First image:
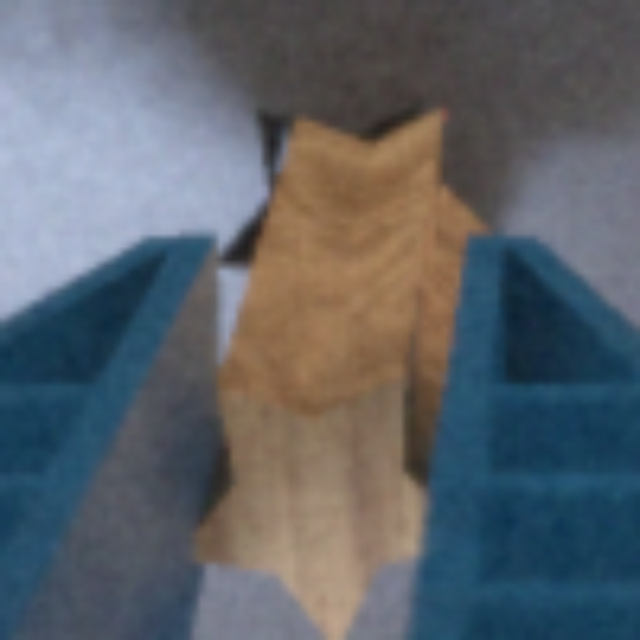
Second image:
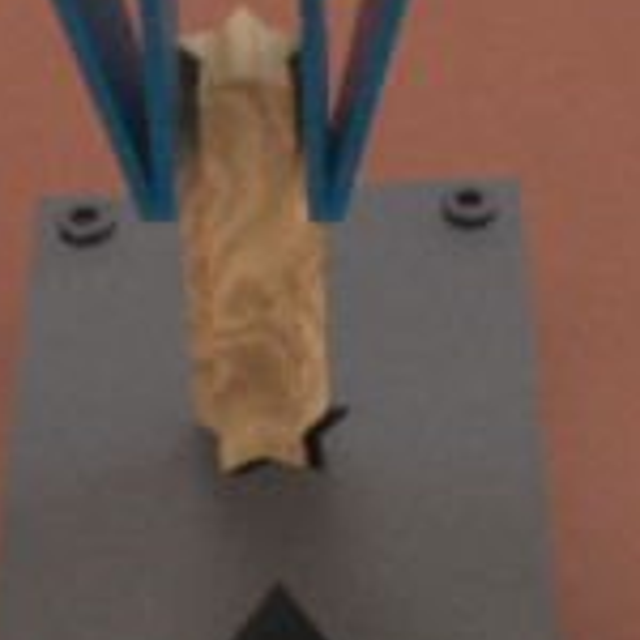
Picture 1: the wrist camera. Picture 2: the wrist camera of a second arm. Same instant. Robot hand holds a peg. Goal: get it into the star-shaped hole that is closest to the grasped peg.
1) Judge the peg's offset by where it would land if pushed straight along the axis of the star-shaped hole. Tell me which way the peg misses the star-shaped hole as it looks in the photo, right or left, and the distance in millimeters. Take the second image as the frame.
Left, 1.7 millimeters

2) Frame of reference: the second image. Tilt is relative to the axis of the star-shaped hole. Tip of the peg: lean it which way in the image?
Right

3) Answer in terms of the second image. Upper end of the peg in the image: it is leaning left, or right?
right

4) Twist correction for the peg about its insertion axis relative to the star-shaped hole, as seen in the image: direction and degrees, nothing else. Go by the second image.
clockwise 2°

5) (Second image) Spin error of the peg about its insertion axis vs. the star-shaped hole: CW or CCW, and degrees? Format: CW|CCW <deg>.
CCW 2
